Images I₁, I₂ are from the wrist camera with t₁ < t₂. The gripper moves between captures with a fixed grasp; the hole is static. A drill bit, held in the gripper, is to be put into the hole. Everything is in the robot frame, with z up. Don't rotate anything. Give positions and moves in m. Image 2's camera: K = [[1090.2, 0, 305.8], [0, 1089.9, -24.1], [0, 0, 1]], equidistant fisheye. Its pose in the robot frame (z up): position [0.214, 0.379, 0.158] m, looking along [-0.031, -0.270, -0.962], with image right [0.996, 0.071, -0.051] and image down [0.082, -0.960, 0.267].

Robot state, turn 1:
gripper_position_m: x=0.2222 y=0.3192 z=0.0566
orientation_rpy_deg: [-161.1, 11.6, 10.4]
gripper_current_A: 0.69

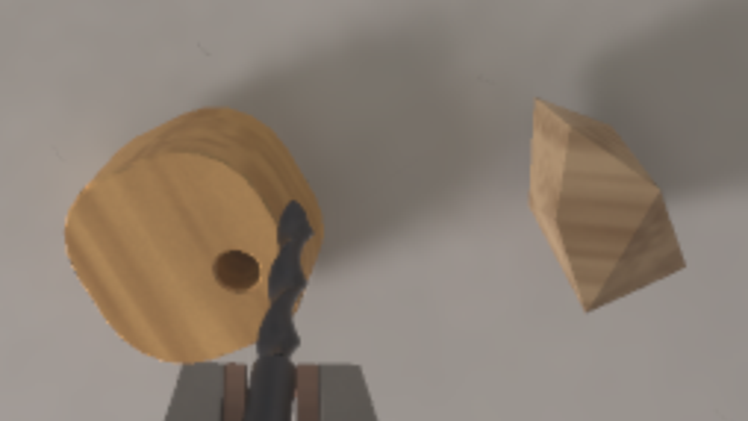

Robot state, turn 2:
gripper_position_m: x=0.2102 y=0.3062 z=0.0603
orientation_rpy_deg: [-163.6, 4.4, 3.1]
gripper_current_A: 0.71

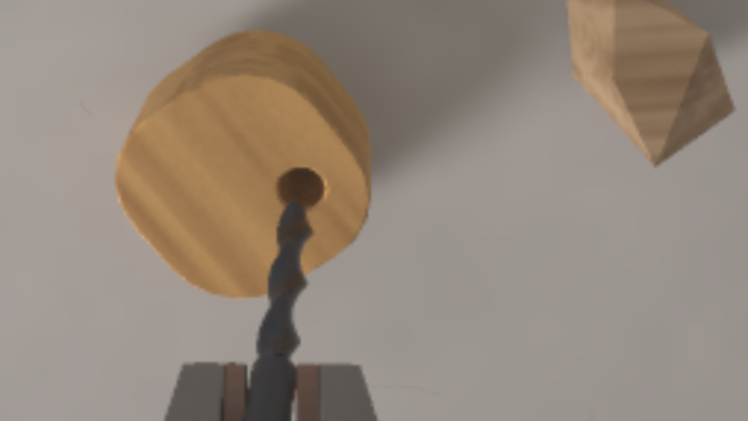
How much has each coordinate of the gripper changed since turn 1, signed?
x=-0.0120 y=-0.0130 z=0.0037

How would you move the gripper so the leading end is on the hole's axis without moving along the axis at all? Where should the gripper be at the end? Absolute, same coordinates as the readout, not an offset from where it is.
x=0.2102 y=0.3064 z=0.0603
